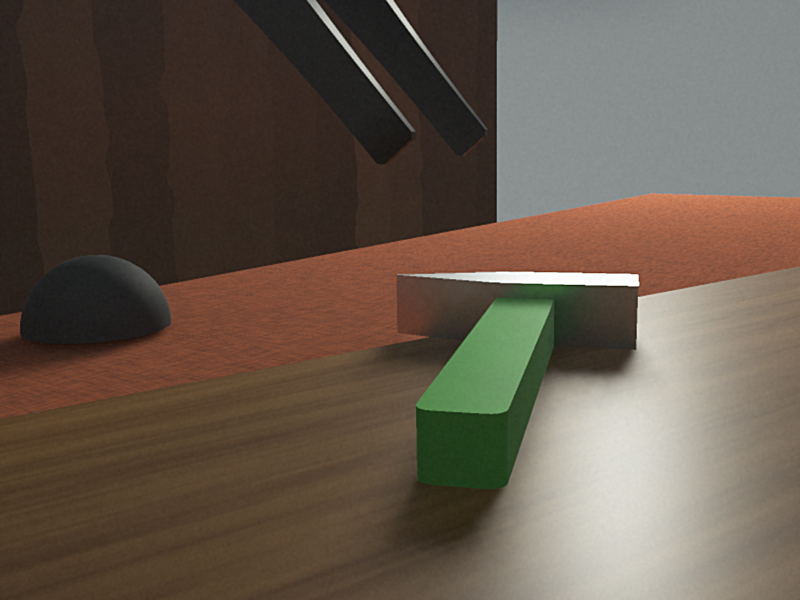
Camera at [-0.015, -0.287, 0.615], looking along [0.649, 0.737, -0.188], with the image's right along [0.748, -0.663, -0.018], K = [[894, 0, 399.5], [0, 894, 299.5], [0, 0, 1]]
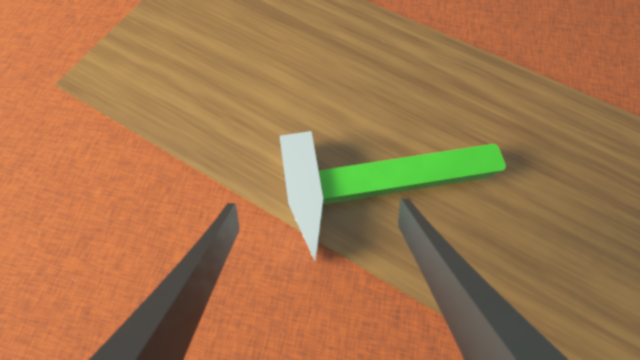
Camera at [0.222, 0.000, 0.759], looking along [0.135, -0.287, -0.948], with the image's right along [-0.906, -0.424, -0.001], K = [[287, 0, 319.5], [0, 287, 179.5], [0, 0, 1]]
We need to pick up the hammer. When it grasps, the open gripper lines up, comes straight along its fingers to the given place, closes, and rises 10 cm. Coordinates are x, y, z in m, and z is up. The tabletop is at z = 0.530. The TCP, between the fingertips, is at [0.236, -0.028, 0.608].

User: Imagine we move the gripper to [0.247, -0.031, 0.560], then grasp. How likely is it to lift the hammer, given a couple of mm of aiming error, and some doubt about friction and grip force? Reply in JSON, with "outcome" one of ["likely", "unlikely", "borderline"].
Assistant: {"outcome": "borderline"}
